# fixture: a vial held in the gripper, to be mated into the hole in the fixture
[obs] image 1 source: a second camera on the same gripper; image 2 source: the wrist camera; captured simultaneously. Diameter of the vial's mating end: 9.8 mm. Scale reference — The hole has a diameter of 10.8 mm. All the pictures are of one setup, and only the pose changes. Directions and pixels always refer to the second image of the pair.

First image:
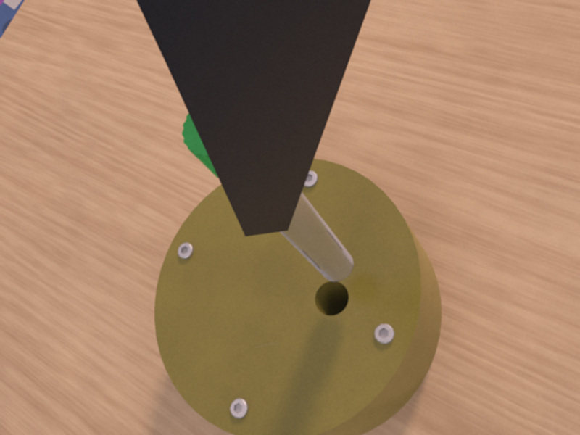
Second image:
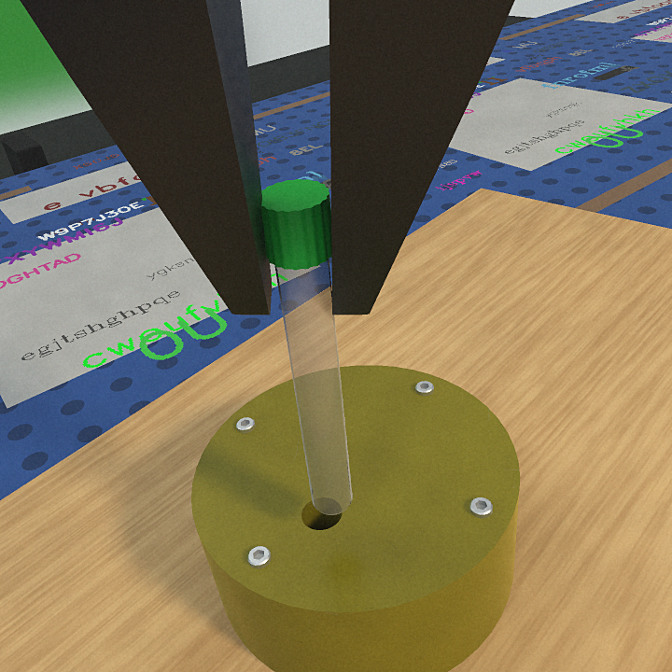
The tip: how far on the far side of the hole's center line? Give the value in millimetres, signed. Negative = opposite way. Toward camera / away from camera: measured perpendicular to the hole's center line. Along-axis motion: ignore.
-7.9
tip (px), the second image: (332, 500)

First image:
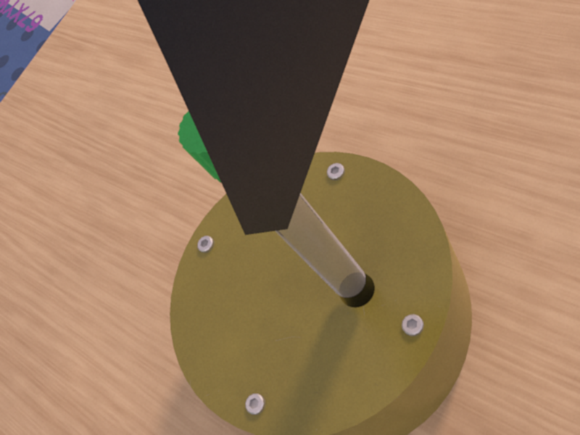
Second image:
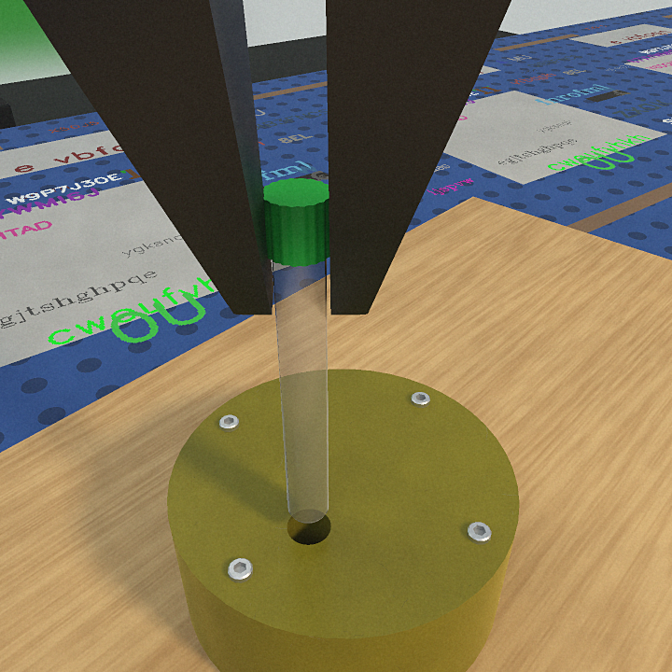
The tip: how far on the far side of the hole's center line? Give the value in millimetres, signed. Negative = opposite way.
0.0
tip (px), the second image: (308, 508)

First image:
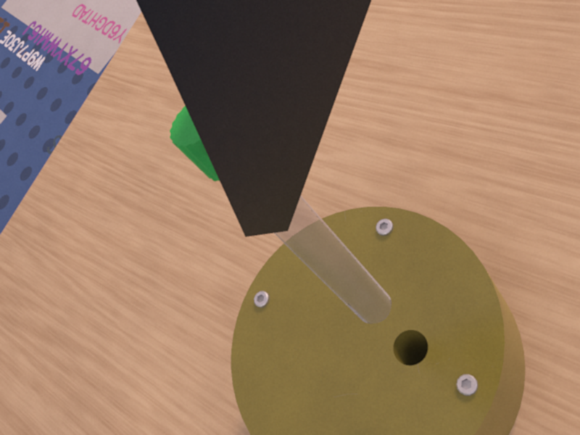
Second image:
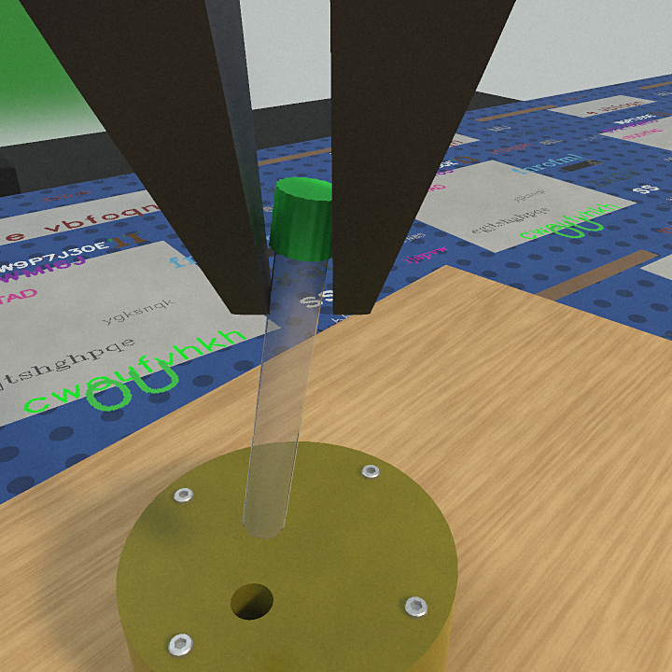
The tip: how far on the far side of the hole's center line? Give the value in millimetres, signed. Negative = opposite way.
-0.8
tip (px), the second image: (263, 524)

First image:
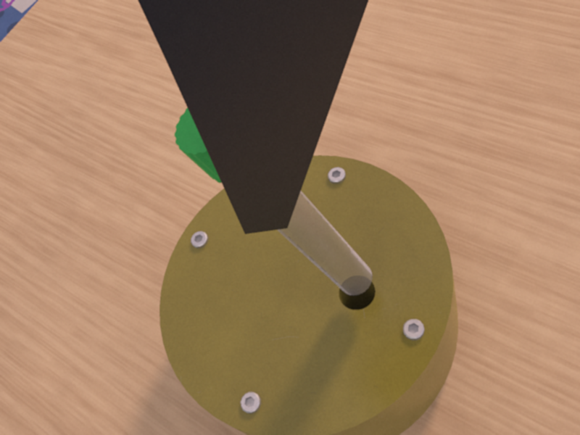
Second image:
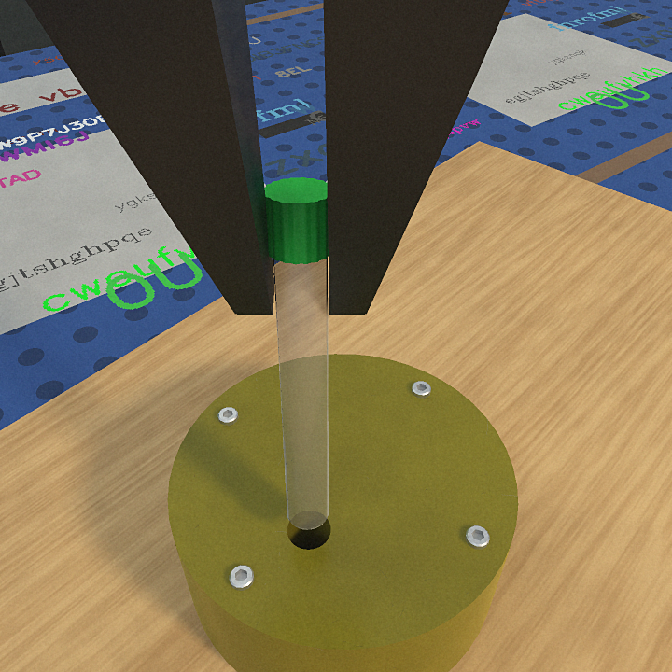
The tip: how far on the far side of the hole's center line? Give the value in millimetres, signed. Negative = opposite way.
-1.5
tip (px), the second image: (307, 515)
